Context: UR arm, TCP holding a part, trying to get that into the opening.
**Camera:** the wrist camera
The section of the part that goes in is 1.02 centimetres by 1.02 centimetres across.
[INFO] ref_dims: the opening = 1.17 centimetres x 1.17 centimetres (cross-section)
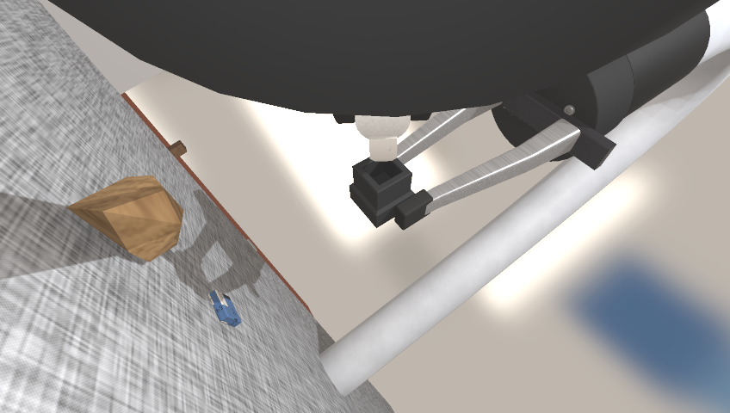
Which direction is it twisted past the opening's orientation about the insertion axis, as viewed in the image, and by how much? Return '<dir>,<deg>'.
clockwise,35
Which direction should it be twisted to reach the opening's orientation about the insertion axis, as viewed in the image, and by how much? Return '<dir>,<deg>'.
counterclockwise,35
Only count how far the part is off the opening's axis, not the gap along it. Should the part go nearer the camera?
Yes
